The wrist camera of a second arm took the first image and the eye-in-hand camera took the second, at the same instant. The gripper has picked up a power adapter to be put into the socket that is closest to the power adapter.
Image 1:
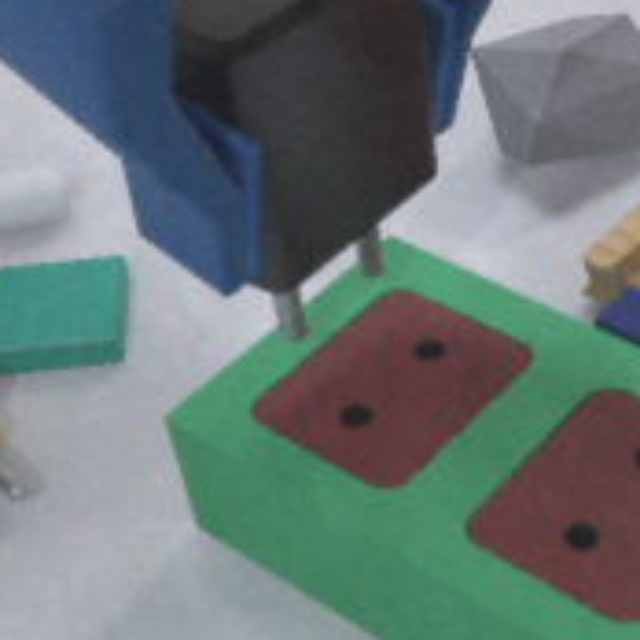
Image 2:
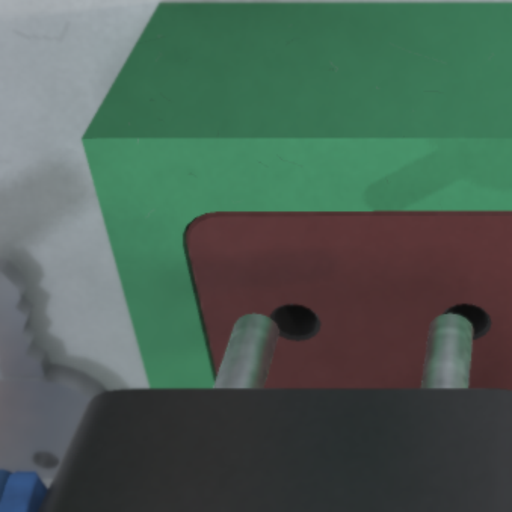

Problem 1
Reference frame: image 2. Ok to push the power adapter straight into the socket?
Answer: No. Shift the power adapter 0.003 m to the right and 0.011 m further from the camera. Then guide it straight in.
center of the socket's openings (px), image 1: [393, 381]
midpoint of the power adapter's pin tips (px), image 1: [334, 303]
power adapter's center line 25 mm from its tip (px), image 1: [310, 167]
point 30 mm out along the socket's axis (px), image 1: [376, 230]
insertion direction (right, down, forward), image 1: [0.04, 0.64, 0.76]
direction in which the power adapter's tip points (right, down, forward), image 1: [0.06, 0.66, 0.75]
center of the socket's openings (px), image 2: [380, 322]
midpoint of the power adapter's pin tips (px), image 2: [354, 326]
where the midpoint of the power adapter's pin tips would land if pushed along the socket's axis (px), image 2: [370, 248]
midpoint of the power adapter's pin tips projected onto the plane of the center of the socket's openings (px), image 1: [342, 356]
